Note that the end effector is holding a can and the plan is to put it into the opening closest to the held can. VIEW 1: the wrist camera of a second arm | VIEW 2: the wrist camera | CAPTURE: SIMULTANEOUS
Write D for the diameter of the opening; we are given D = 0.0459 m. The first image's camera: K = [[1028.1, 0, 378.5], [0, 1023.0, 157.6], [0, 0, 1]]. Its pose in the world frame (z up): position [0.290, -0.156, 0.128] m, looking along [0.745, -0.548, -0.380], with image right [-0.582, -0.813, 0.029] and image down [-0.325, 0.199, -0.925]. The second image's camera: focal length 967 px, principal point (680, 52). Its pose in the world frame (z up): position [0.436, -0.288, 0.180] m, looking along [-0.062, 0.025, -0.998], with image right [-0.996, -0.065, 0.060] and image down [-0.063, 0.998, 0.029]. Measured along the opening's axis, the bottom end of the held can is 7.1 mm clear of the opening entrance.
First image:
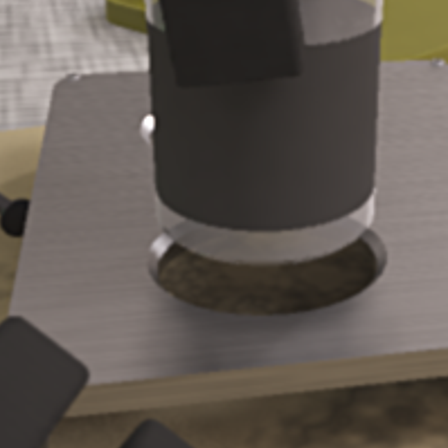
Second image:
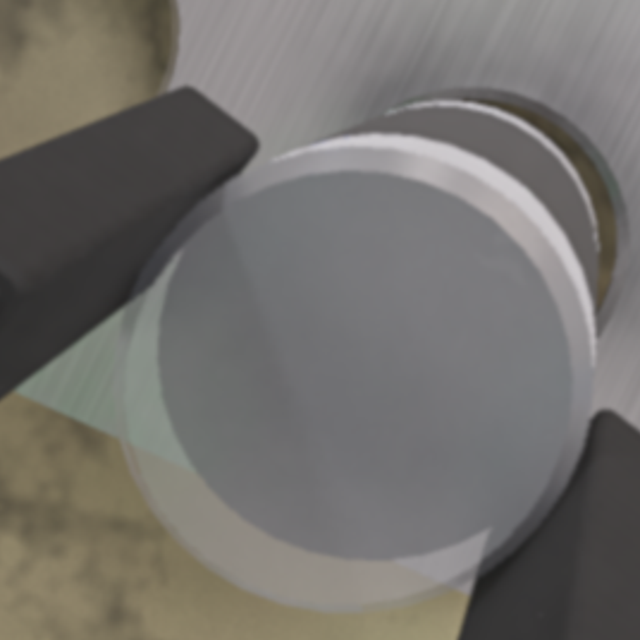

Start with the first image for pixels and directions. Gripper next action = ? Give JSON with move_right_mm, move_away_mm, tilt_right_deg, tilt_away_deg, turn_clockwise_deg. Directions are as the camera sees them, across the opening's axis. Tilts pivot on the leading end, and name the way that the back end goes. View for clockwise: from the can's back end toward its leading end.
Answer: {"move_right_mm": 0.4, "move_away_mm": -2.5, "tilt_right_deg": 0, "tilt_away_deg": 1, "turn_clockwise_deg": 0}
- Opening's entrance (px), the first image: (268, 253)
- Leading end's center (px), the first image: (266, 217)
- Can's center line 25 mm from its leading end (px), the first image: (265, 106)
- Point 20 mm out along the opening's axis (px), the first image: (267, 166)
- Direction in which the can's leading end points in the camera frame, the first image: [-0.04, 0.92, 0.39]
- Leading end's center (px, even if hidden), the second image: (448, 249)
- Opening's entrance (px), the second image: (471, 245)
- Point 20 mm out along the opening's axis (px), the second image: (448, 279)
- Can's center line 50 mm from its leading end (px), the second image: (366, 368)
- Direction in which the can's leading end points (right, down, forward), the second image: [-0.08, -0.03, 1.00]
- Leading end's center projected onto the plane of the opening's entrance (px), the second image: (456, 239)
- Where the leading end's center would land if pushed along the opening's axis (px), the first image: (266, 248)
